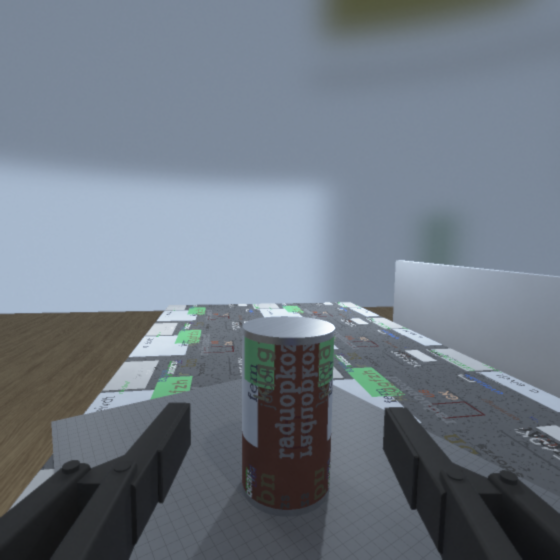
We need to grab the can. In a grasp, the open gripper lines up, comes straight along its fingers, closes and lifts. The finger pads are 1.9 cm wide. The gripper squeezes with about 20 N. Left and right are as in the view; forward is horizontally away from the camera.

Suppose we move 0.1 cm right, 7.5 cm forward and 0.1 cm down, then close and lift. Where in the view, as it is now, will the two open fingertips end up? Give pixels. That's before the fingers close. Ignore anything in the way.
(222, 364) and (351, 367)

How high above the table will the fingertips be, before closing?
10.3 cm

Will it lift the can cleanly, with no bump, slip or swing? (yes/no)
no

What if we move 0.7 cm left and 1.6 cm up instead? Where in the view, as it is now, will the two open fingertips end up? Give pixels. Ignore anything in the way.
(174, 386) and (368, 391)

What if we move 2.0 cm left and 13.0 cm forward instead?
(207, 340) and (310, 341)
